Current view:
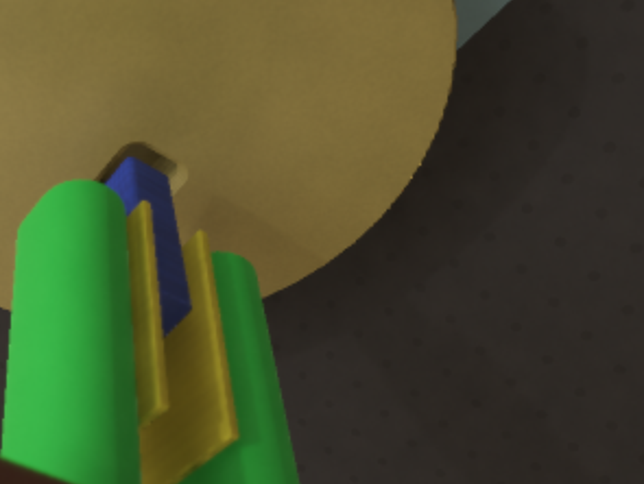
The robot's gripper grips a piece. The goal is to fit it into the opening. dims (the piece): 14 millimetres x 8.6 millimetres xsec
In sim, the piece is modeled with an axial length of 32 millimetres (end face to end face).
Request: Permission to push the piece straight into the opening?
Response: Not yet. Tilt the piece's back end 4 degrees further from the camera, pivoting on its tip. Shift the piece 1.2 mm to the right and 4.2 mm further from the camera. Then slide it straight in.
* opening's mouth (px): (132, 189)
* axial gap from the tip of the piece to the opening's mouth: 6.6 mm
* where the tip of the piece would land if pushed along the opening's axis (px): (124, 171)
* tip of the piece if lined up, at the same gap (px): (133, 213)
